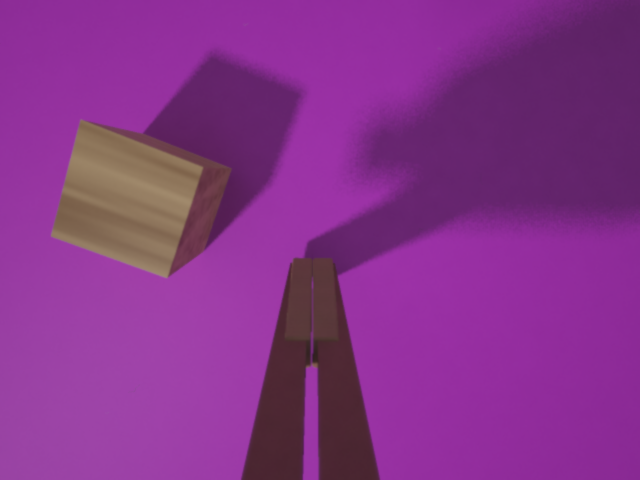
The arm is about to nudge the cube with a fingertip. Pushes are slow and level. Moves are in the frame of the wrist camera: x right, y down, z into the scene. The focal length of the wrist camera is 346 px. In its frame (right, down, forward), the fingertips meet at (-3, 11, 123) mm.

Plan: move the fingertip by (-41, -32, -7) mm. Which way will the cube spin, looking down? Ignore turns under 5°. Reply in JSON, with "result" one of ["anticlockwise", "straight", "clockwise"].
{"result": "anticlockwise"}

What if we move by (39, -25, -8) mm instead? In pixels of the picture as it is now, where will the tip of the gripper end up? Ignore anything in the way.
(429, 196)
